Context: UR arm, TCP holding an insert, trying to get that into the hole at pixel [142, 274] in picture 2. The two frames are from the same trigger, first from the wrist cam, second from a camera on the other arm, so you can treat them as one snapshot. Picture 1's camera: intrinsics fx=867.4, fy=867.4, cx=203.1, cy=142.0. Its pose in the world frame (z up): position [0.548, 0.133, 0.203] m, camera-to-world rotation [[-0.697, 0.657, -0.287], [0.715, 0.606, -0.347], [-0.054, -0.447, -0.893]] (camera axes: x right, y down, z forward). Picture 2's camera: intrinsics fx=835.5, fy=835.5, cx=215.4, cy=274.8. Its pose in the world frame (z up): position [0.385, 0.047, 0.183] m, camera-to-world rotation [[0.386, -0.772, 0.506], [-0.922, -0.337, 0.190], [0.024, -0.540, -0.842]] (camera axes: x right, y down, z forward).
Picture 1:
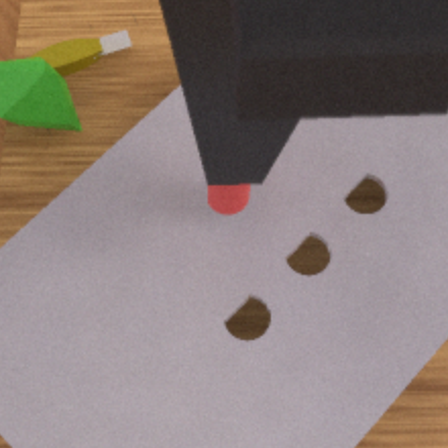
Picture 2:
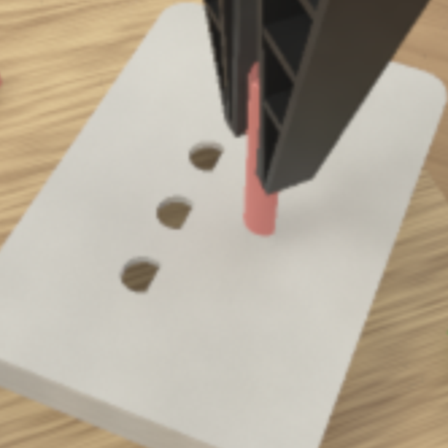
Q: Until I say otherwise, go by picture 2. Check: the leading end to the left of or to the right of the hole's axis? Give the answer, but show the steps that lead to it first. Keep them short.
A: Leading end at [263, 219], hole at [142, 274]
Gap along the axis ≈ 4.5 mm
Pushed straight in, it lands at [262, 230]
Its miss has a component of 119.3 px right
Scale that way ≈ 4.31 px/mm
Offset = 119.3 / 4.31 = 27.7 mm
Answer: right

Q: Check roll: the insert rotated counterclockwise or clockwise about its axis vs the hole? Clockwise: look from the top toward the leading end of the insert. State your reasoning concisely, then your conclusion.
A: Across its leading end, its midline runs from [247, 217] to [280, 220]
Matched to the hole, that would run from [248, 213] to [279, 224]
So it's rolled about 16° counterclockwise
Answer: counterclockwise

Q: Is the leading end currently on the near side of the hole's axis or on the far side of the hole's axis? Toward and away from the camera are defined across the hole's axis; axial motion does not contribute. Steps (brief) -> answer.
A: Picture 2: leading end at [263, 219], hole at [142, 274]
Picture 1: leading end at [227, 195], hole at [365, 193]
Let g be the gap along the axis, d the offset away from picture 2's camera, and s the offset to the right in picture 2
s ≈ 27.7 mm
In picture 2 it looks 10.2 mm out along the axis: 0.54 g + 0.83 d - 0.11 s = 10.2
In picture 1 it looks -8.7 mm out along the axis: 0.41 g - 0.91 d + 0.05 s = -8.7
Solving: g = 4.4 mm, d = 13.1 mm
Answer: far side
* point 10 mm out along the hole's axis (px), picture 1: [370, 174]
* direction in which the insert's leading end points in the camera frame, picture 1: [0.01, 0.49, 0.87]
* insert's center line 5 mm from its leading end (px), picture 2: [265, 206]
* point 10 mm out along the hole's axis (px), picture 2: [139, 249]
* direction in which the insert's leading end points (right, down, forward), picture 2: [0.00, 0.49, 0.87]
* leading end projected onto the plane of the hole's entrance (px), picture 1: [228, 203]
